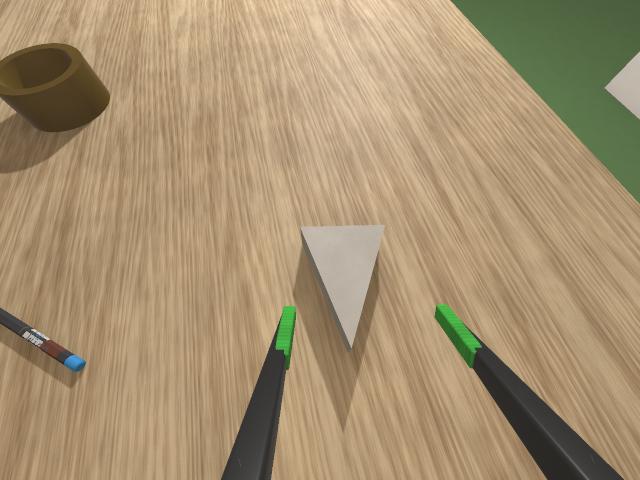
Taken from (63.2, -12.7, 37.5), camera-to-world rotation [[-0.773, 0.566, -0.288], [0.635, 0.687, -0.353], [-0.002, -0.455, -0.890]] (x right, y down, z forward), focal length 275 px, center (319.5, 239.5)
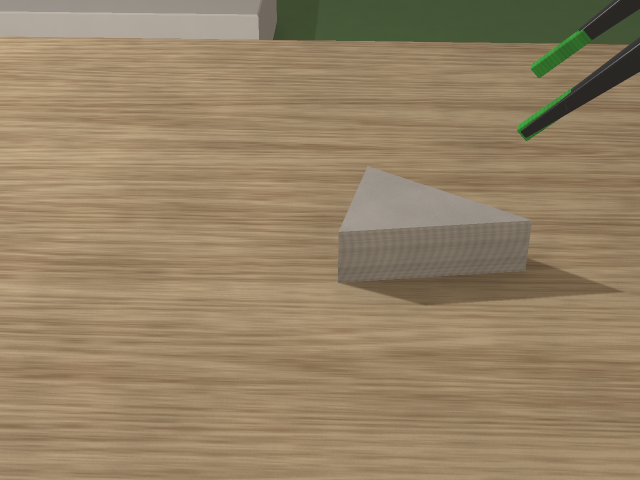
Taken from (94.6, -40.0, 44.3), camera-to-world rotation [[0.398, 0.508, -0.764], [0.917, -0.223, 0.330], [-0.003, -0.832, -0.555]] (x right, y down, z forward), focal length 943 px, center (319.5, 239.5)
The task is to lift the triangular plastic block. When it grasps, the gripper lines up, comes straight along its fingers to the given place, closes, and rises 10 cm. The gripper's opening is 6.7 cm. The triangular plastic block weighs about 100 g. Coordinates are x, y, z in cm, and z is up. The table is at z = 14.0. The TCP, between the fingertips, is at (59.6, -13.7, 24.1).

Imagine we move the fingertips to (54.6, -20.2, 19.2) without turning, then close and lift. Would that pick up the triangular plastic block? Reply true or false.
false

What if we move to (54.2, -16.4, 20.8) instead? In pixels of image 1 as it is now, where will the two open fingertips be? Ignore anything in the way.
(339, 240) and (438, 239)

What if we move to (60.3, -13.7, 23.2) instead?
(286, 325) and (419, 324)

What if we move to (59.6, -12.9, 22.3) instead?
(308, 329) and (433, 328)

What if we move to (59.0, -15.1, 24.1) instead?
(288, 281) and (420, 280)
